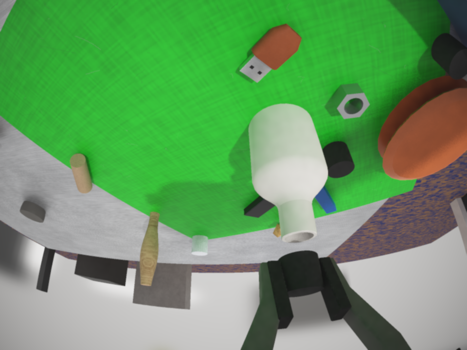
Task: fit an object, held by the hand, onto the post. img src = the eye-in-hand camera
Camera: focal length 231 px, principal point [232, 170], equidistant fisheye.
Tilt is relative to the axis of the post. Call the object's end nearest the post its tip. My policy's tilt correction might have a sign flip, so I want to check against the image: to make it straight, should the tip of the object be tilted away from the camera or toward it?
The tip should be tilted toward the camera.

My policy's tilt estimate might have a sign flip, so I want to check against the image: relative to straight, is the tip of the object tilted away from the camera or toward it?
The tip is tilted away from the camera.

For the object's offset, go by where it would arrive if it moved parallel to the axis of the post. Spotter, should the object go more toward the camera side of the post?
Yes

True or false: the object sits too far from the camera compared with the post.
True

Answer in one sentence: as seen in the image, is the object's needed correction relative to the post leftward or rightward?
Its needed correction is rightward.
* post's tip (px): [299, 237]
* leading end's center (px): [297, 258]
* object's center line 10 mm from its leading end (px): [300, 275]
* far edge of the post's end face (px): [299, 242]
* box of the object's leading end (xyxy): [277, 250, 317, 265]
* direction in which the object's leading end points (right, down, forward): [-0.01, -0.73, 0.68]
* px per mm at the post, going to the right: 2.0
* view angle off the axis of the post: 73°
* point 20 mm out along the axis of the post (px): [303, 276]
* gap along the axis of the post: 8.0 mm
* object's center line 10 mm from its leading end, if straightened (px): [299, 276]
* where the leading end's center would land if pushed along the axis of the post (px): [296, 244]
